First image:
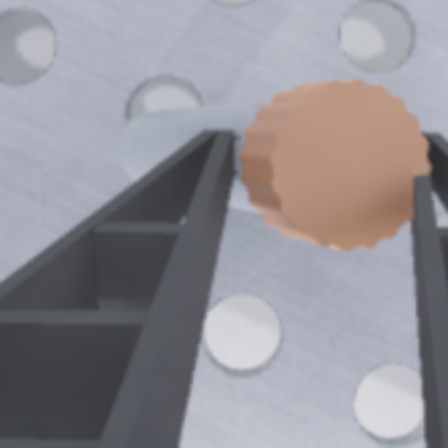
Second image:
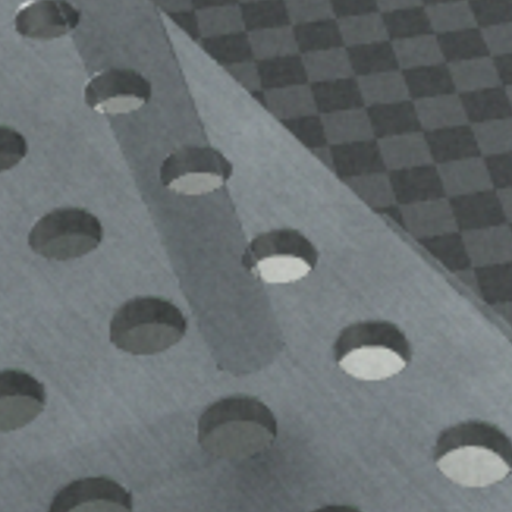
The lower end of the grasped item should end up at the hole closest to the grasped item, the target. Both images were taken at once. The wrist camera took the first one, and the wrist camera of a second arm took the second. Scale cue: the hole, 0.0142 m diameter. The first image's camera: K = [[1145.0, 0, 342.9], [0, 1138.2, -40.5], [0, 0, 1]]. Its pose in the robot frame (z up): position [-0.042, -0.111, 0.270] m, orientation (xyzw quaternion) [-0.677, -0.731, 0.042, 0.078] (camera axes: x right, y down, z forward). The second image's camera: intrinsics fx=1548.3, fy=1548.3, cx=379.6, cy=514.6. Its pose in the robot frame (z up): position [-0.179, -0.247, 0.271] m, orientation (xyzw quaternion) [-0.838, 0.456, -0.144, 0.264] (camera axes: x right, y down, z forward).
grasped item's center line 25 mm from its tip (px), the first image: (188, 151)
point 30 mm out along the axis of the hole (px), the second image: (222, 311)
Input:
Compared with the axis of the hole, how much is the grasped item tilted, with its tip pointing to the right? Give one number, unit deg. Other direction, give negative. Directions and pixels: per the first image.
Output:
-17
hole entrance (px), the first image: (163, 113)
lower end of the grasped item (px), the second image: (250, 352)
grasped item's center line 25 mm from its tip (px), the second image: (202, 236)
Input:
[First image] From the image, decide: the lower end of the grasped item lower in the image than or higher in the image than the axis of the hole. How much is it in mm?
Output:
lower, 6.6 mm
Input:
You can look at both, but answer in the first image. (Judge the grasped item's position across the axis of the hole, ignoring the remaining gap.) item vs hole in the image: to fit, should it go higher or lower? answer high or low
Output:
high
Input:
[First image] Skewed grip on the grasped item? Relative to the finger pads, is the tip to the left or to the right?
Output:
left
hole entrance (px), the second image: (236, 425)
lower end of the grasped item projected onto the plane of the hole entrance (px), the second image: (255, 400)
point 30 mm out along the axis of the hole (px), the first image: (145, 106)
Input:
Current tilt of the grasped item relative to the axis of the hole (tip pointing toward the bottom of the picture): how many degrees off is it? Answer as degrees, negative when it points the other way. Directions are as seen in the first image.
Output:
-1
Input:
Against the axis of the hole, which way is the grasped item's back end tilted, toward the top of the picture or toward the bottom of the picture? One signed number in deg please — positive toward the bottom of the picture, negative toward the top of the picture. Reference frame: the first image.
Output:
1
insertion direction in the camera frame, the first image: [-0.06, 0.17, 0.98]
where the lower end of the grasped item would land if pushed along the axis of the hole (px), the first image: (163, 148)
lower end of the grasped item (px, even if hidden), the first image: (155, 148)
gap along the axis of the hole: 13.4 mm
